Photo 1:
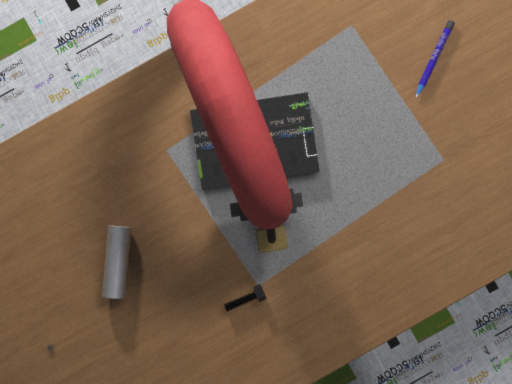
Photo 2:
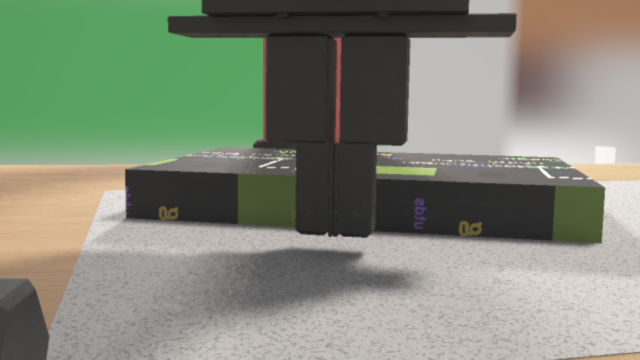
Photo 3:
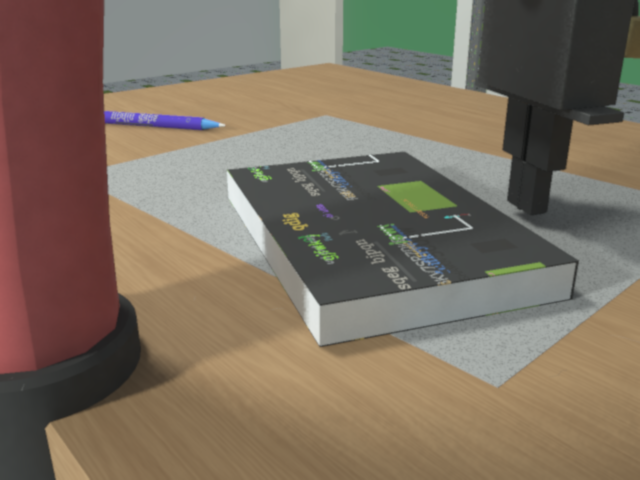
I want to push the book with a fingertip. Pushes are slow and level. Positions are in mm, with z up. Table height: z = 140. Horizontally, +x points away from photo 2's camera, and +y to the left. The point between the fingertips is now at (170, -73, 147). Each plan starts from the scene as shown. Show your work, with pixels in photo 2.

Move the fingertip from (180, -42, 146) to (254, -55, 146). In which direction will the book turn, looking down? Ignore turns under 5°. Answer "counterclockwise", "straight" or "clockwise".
Center of mass: (369, 183)
Path: (254, 230) to (294, 201)
Looking along the push, its line passes 33 mm left of the center of mass.
Pushing on the left turns it clockwise.
Answer: clockwise

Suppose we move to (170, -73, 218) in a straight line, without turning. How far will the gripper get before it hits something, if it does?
Path of the gripper's tip: (335, 233) to (339, 36)
Height above the table: 7 mm to 78 mm
Nothing is in the way.
Answer: All the way

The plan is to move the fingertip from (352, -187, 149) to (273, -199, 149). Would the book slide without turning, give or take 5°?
Center of mass: (369, 183)
Path: (509, 175) to (575, 193)
Looking along the push, its line passes 104 mm left of the center of mass.
Pushing on the left turns it clockwise.
Answer: No.

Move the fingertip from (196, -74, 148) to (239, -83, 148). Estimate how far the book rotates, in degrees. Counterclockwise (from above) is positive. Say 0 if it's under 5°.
Center of mass: (369, 183)
Path: (336, 217) to (353, 201)
Looking along the push, its line passes 2 mm left of the center of mass.
That leaves almost no lever to turn it.
Answer: 0

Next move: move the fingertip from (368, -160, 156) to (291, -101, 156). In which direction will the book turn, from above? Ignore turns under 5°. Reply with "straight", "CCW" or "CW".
Center of mass: (369, 183)
Path: (462, 161) to (382, 173)
The line of the push goes through the center of mass.
That leaves almost no lever to turn it.
Answer: straight
